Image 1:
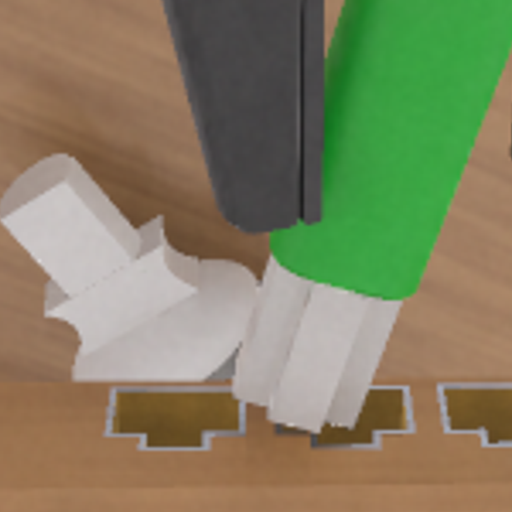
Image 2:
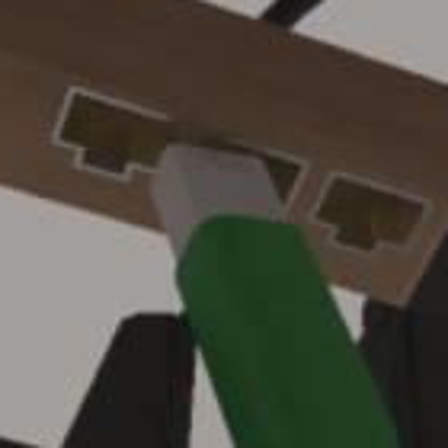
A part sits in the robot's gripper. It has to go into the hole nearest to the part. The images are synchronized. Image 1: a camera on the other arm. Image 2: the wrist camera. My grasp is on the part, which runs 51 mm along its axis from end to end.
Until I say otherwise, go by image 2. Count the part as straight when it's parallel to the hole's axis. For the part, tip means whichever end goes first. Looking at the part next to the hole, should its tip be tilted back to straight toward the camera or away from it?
Its tip should be tilted back away from the camera.
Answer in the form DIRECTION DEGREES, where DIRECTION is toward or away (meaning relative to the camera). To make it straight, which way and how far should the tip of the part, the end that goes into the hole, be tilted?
away 3
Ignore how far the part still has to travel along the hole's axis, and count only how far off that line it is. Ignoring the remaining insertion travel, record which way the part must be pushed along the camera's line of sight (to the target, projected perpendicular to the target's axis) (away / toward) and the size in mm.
Away, 1 mm
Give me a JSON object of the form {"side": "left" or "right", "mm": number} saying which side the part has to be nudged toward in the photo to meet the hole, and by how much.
{"side": "right", "mm": 5}
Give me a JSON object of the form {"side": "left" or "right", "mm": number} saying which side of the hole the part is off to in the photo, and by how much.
{"side": "left", "mm": 5}
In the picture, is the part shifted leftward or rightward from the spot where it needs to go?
It's shifted leftward.
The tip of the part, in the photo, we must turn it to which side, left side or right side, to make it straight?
right
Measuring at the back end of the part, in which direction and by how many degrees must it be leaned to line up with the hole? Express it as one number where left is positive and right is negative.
+17°
